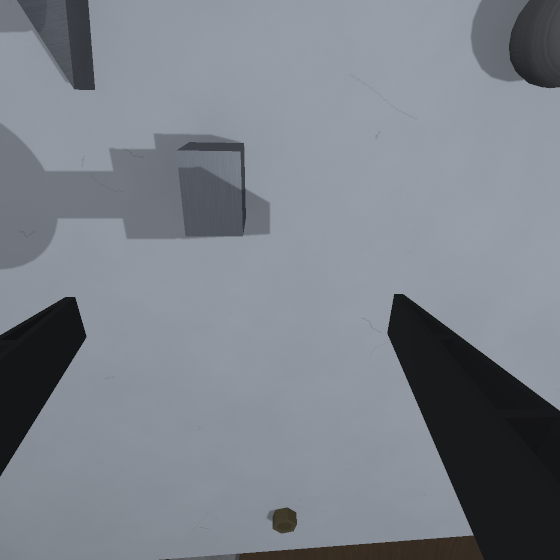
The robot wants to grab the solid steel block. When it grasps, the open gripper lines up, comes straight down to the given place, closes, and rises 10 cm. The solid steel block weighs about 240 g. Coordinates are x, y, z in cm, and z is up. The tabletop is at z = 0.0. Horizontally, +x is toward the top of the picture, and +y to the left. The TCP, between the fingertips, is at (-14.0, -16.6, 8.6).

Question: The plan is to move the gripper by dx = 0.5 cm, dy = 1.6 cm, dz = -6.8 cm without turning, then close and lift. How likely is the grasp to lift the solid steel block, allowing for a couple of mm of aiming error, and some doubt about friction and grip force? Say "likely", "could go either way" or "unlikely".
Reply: likely

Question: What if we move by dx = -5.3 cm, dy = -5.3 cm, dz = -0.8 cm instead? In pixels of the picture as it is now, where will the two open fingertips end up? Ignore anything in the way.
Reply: (246, 408) and (487, 403)

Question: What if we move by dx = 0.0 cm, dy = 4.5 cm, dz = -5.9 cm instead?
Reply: (41, 251) and (262, 250)

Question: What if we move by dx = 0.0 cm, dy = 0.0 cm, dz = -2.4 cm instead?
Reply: (108, 284) and (372, 282)

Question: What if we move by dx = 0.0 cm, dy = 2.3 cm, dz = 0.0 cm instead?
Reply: (12, 318) and (325, 315)
